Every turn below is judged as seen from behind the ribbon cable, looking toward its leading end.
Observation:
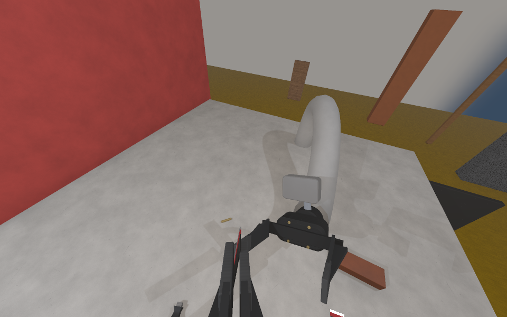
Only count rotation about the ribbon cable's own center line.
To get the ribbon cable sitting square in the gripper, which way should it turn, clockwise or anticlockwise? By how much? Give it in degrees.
Anticlockwise, 10°
